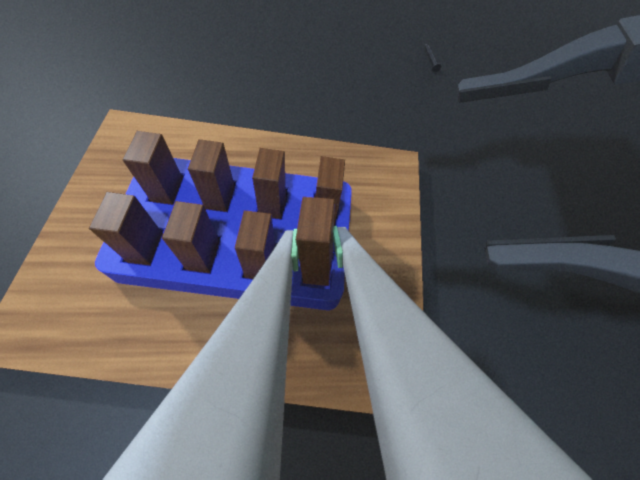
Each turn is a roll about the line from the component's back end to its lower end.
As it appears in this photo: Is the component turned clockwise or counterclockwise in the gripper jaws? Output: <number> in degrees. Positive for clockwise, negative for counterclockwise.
+10

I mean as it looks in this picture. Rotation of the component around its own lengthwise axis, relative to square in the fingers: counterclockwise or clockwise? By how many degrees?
Clockwise, 10°

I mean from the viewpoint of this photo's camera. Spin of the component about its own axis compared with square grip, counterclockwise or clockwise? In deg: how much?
Clockwise, 10°
